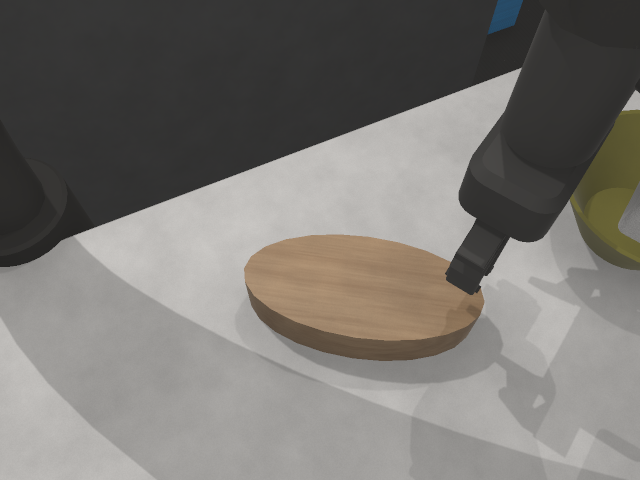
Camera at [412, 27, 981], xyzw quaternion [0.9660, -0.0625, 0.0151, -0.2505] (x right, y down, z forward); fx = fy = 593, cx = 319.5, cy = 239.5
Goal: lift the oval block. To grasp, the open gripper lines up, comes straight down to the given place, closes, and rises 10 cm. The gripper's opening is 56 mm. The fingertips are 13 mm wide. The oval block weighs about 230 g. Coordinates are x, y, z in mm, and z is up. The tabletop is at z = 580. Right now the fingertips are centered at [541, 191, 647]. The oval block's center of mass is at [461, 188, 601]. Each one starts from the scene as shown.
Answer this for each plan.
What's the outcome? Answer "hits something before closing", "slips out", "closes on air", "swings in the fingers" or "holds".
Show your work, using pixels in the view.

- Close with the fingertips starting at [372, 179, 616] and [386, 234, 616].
Open fingertips: [231, 316] and [247, 242]
Their height above the table: 36 mm
Way in: clear.
The fingers overlap it by 6 mm from their tips.
They meet a corner or a slope.
That's too steep for friction to hold.
Answer: slips out

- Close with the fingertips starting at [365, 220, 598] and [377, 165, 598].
Open fingertips: [222, 274] and [242, 345]
Their height above the table: 18 mm
Way in: clear.
Between the pads: nothing. They close 7 mm to the side of it.
Answer: closes on air
